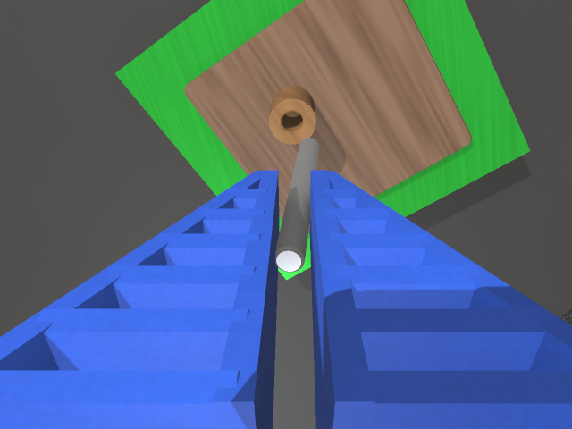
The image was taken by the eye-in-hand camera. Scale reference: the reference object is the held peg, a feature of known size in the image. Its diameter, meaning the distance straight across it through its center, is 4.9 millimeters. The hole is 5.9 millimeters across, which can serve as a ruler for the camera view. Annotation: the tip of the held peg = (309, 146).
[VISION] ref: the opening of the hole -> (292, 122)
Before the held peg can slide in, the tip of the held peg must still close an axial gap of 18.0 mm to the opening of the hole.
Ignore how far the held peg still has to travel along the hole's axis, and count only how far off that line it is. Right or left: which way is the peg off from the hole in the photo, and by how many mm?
Right, 4.2 mm
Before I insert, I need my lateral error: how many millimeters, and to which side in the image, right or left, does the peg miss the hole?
4.2 mm, right
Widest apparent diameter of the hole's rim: 21 px
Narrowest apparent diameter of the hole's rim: 20 px
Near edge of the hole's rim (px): (292, 111)
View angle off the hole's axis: 18°
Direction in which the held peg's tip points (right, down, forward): [0.09, -0.48, 0.87]
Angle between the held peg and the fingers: 7°
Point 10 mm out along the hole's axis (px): (292, 134)
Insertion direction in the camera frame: [0.00, -0.49, 0.87]
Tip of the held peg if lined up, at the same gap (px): (292, 145)
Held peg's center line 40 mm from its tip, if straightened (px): (315, 231)
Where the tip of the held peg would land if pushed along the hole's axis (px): (307, 123)
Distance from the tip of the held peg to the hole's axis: 4.2 mm
